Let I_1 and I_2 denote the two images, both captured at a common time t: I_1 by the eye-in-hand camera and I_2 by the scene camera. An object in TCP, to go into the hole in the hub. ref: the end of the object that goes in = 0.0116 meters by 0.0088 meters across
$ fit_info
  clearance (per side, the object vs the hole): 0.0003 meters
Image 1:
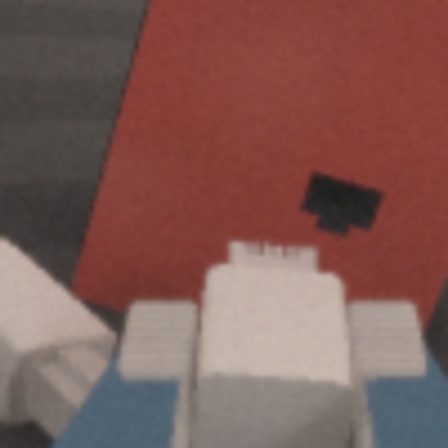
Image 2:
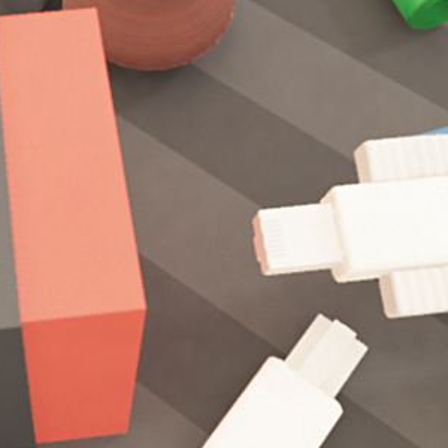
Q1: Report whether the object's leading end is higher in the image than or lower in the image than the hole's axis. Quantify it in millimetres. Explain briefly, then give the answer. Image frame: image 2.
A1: Tip at (260, 243), hole at (105, 204)
Gap along the axis ≈ 29.7 mm
Pushed straight in, it lands at (113, 259)
Its miss has a component of 55.1 px toward the bottom of the picture
Scale that way ≈ 5.04 px/mm
Offset = 55.1 / 5.04 = 10.9 mm
Answer: 10.9 mm lower

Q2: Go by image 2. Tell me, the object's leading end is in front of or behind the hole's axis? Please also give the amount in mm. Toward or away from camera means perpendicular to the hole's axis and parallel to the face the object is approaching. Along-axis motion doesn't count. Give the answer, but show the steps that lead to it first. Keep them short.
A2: Image 2: tip at (260, 243), hole at (105, 204)
Image 1: tip at (271, 266), hole at (341, 201)
Let g be the gap along the axis, d the offset away from image 2's camera, and s the offset downward in image 2
s ≈ 10.9 mm
In image 2 it looks 30.0 mm out along the axis: 1.0 g - 0.08 d = 30.0
In image 1 it looks 7.5 mm out along the axis: 0.37 g + 0.93 d - 0.01 s = 7.5
Solving: g = 29.7 mm, d = -3.6 mm
Answer: 3.6 mm in front

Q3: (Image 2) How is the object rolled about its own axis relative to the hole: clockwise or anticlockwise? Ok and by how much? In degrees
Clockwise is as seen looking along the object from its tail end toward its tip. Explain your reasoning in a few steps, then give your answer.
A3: Across its tip, its midline runs from (255, 215) to (265, 272)
Matched to the hole, that would run from (254, 217) to (267, 270)
So it's rolled about 13° anticlockwise
Answer: 13° anticlockwise
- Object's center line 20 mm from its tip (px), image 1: (271, 332)
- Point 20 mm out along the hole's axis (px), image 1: (348, 251)
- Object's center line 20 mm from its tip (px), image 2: (358, 232)
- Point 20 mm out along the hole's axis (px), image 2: (202, 194)
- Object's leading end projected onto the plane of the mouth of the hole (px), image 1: (271, 190)
